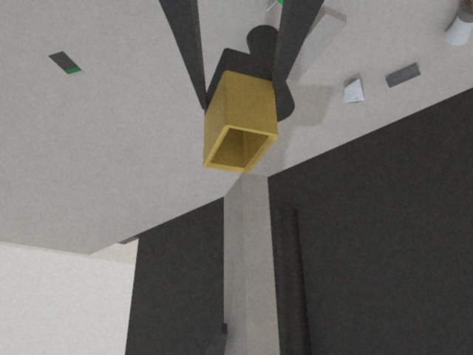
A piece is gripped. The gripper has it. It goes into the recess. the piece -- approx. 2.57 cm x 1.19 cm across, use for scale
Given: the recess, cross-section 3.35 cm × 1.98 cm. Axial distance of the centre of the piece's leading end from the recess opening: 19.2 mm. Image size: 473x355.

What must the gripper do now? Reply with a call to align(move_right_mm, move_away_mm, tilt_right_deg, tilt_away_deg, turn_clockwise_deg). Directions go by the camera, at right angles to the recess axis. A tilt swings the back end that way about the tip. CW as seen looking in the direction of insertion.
align(-2.5, 0.7, 0, 0, 0)
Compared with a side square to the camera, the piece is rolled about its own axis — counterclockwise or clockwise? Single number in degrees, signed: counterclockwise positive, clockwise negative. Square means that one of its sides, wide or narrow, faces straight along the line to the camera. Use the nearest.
-22
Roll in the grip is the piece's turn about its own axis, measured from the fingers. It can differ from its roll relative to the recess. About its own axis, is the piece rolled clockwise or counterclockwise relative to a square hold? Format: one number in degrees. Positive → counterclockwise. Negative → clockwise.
-15
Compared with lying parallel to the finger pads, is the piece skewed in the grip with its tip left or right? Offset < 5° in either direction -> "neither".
neither
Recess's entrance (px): (238, 152)
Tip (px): (244, 186)
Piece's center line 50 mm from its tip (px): (248, 298)
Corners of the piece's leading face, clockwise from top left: (242, 172), (265, 176), (245, 198), (225, 195)
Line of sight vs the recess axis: 58°
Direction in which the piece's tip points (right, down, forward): [-0.02, -0.89, 0.47]
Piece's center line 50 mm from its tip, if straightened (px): (248, 298)
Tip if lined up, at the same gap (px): (239, 187)
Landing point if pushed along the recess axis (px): (242, 151)
